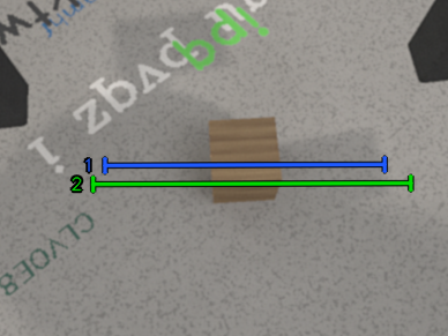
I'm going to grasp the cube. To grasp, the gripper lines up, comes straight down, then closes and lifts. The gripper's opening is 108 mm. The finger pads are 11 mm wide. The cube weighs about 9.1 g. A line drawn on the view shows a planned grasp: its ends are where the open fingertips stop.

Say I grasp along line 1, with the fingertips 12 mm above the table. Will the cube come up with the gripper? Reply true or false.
true
